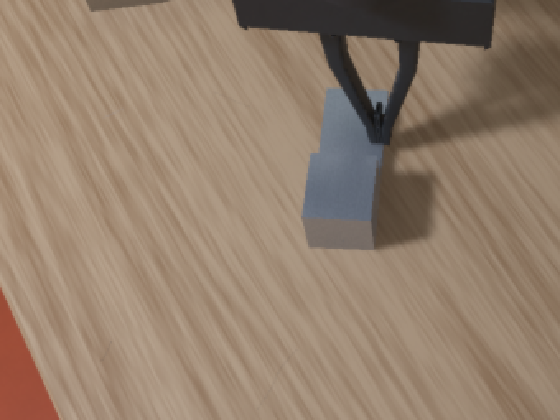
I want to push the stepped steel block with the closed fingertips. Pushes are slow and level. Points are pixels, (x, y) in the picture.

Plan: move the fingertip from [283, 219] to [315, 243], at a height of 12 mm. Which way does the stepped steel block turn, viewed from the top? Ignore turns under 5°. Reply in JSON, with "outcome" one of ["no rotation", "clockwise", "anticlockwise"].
{"outcome": "anticlockwise"}

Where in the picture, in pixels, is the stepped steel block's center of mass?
[345, 182]
